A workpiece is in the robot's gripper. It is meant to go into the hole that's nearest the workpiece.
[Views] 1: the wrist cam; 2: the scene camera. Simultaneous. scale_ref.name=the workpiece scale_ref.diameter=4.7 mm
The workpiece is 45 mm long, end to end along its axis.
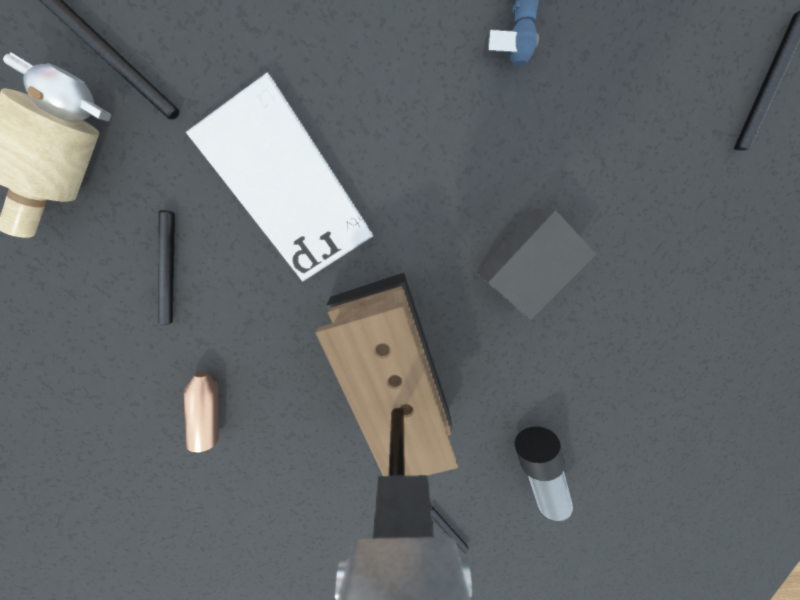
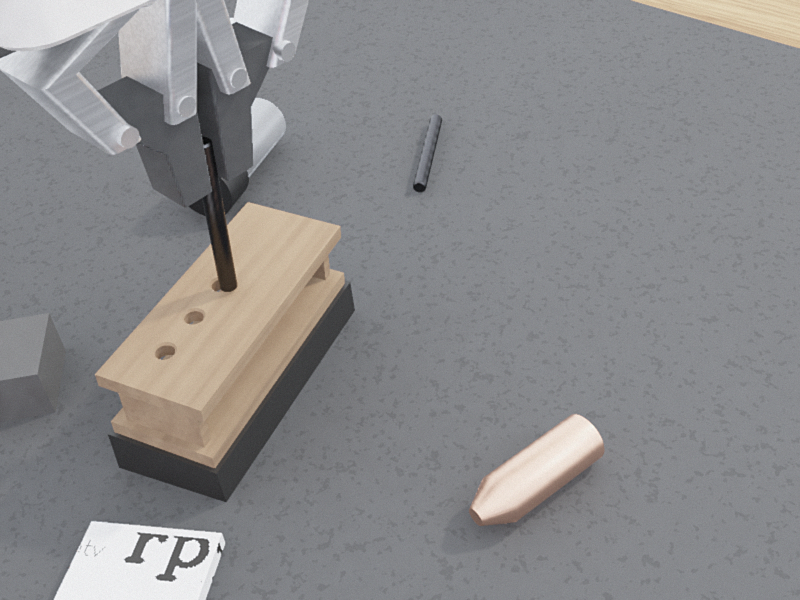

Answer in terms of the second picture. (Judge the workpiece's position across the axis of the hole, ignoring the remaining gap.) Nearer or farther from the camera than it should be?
nearer
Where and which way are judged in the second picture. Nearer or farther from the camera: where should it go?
farther
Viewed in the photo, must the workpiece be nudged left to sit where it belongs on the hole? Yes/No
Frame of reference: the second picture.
Yes
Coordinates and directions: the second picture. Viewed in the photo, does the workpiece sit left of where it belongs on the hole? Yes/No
No
